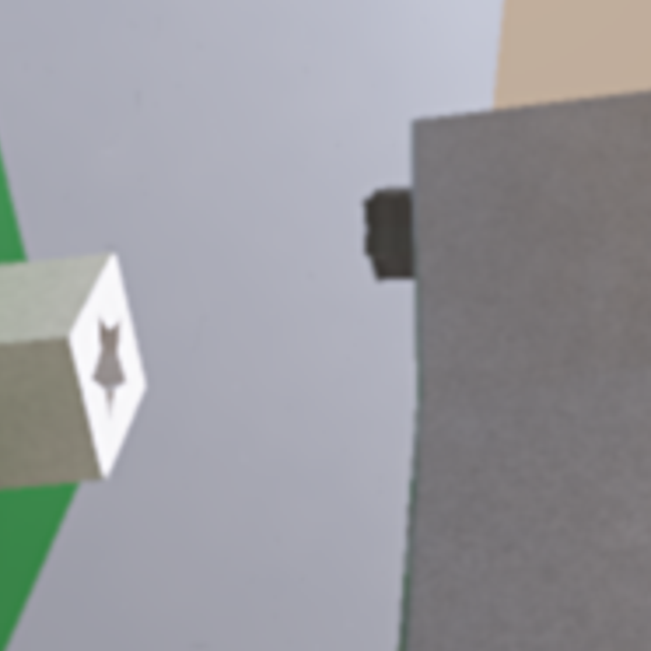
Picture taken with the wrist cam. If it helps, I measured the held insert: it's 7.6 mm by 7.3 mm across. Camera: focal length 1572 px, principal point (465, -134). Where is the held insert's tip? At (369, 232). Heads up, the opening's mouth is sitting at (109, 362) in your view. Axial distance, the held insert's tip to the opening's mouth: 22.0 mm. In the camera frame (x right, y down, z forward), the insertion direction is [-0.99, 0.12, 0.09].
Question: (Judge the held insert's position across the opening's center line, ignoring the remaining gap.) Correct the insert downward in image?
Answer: Yes
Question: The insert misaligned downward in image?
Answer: No
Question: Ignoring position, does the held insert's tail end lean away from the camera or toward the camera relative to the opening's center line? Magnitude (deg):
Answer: 1 degree toward
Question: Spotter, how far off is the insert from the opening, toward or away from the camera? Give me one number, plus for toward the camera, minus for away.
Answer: -2 mm
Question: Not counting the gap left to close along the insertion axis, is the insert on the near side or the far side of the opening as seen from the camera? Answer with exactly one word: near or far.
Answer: far
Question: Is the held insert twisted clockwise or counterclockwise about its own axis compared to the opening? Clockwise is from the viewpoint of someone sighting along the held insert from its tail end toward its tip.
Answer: Counterclockwise
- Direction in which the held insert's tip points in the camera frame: [-0.99, 0.09, 0.12]
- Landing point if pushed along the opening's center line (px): (114, 259)
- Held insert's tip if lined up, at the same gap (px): (373, 336)
